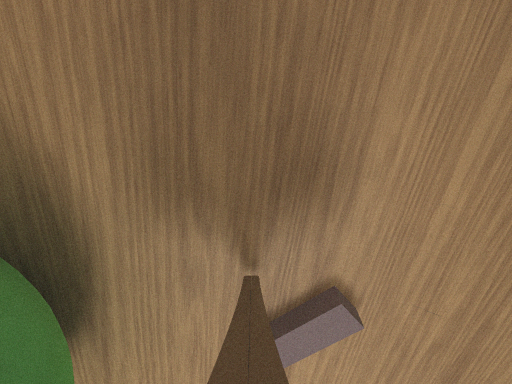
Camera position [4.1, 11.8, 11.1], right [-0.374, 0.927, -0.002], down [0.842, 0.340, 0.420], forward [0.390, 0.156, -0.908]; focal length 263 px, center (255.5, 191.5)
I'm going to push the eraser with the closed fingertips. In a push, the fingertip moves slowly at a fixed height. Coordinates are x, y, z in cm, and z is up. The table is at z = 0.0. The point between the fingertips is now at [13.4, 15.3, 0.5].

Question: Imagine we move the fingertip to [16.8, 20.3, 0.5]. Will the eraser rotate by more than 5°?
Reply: Yes
